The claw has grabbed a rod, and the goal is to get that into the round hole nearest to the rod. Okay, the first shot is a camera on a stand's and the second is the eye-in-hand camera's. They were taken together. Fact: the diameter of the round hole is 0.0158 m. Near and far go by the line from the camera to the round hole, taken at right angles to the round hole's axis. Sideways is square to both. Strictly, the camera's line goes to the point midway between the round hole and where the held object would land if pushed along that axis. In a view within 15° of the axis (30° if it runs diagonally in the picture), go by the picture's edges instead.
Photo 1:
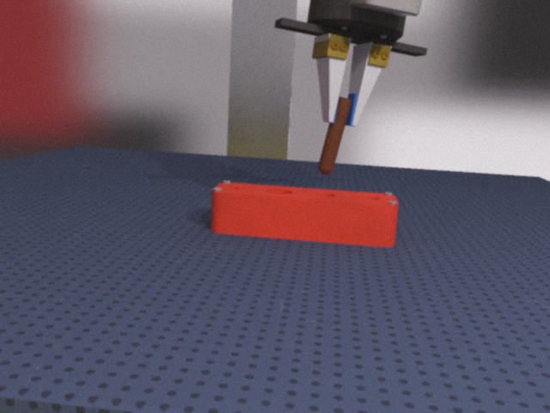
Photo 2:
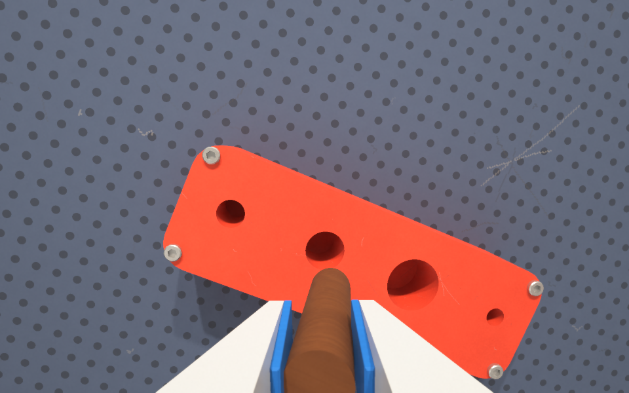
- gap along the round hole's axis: 17.0 mm
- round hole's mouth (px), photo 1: (325, 195)
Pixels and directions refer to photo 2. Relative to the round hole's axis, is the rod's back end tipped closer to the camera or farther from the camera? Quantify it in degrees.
closer, 8 degrees
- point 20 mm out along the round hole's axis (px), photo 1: (327, 171)
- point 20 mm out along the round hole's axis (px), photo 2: (331, 266)
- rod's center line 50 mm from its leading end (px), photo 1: (339, 116)
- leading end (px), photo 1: (323, 174)
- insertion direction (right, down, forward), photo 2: [-0.09, -0.12, 0.99]
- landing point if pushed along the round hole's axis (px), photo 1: (322, 193)
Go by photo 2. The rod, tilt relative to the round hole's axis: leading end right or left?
right
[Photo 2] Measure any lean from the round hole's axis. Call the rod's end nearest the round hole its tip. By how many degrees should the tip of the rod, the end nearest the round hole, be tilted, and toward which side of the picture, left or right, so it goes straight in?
8° to the left
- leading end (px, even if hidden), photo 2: (331, 282)
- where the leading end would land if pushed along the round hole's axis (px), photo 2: (325, 267)
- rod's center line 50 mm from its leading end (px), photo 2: (323, 345)
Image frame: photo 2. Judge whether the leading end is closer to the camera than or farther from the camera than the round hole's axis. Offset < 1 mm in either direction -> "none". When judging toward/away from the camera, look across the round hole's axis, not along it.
farther
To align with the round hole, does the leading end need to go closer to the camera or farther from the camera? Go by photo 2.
closer
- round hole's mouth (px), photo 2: (325, 250)
